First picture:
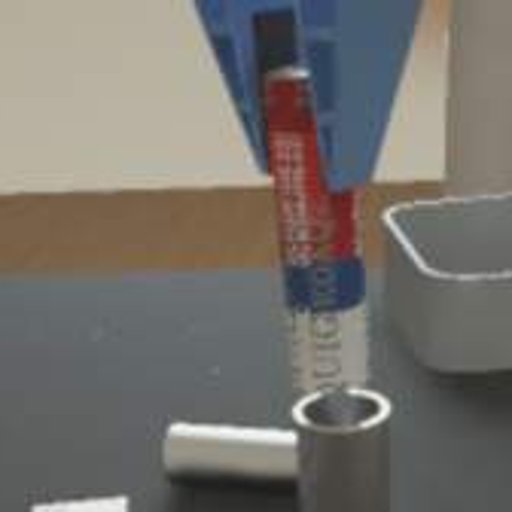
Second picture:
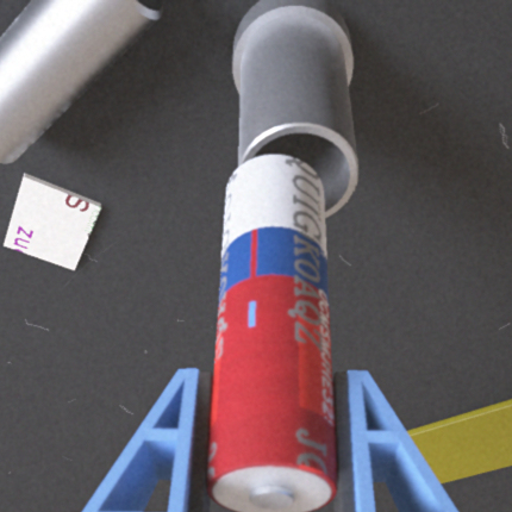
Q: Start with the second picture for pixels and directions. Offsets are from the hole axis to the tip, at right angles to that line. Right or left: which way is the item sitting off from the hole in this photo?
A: left
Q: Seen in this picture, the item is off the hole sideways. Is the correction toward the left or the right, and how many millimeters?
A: Toward the right, 5.3 mm
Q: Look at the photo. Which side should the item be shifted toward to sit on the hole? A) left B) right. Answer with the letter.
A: B
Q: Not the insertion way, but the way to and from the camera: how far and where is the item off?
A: 1.0 mm too close to the camera
